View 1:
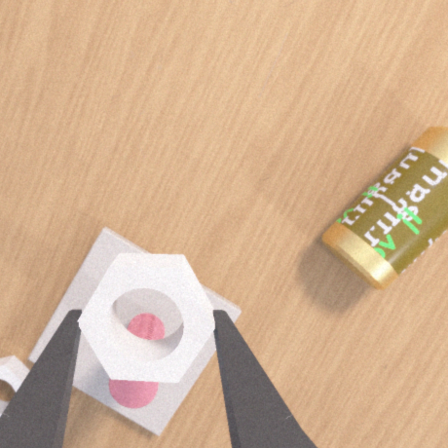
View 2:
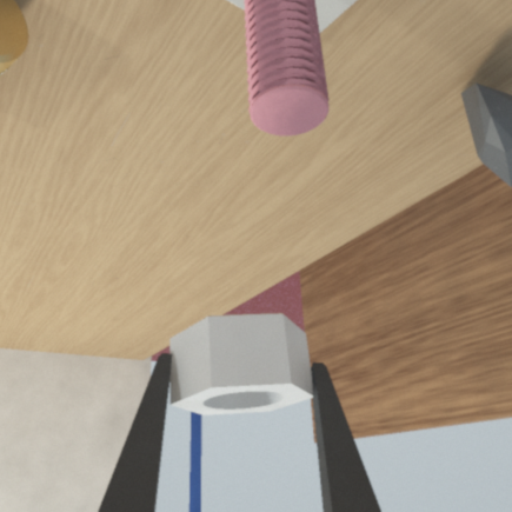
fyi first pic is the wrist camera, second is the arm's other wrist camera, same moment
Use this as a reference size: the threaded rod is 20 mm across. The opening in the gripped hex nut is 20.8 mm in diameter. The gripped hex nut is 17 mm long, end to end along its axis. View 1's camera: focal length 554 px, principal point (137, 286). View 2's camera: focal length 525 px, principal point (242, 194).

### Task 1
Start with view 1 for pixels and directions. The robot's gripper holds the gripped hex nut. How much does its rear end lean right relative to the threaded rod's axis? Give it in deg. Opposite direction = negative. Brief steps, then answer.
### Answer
Leading end at (151, 306)
10 mm back along its center line: (147, 317)
If it were straight, that would be at (148, 315)
The difference has a component of 0.9 px left
At about 3.59 px/mm, that's 0.9 / 3.59 = 0.3 mm
Its rear end leans asin(0.3 / 10) = 2° that way, so its leading end points right
Final answer: -2
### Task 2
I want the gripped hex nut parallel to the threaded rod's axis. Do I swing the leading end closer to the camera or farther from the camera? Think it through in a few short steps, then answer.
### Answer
Leading end at (151, 306)
10 mm back along its center line: (147, 317)
If it were straight, that would be at (148, 315)
The difference has a component of 2.4 px farther from the camera
At about 3.47 px/mm, that's 2.4 / 3.47 = 0.7 mm
Its rear end leans asin(0.7 / 10) = 4° that way, so its leading end points closer to the camera
Final answer: farther
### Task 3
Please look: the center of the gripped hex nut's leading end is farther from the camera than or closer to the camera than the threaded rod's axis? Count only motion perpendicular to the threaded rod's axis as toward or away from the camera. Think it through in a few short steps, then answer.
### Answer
View 1: leading end at (151, 306), threaded rod at (133, 385)
View 2: leading end at (239, 334), threaded rod at (289, 114)
Let g be the gap along the axis, d the offset away from view 1's camera, and s the offset to the right in view 1
s ≈ -0.4 mm
In view 1 it looks -23.6 mm out along the axis: 0.38 g + 0.92 d = -23.6
In view 2 it looks 57.5 mm out along the axis: 0.79 g - 0.55 d - 0.27 s = 57.5
Solving: g = 42.6 mm, d = -43.2 mm
Final answer: closer
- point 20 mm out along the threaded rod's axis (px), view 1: (127, 407)
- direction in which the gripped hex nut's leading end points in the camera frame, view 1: [0.12, -0.26, 0.96]
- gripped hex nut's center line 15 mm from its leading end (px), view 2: (243, 392)
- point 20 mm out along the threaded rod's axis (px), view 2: (295, 185)
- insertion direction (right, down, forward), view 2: [-0.03, -0.87, 0.49]
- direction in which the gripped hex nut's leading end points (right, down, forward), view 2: [-0.07, -0.84, 0.54]
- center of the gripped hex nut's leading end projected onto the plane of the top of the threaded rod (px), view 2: (235, 197)
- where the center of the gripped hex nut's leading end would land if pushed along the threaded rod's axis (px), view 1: (157, 279)
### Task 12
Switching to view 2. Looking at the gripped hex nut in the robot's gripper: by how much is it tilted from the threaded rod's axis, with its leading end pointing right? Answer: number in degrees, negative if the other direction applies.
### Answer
-3
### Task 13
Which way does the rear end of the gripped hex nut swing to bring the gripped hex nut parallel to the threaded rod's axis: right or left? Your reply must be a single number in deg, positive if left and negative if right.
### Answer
3
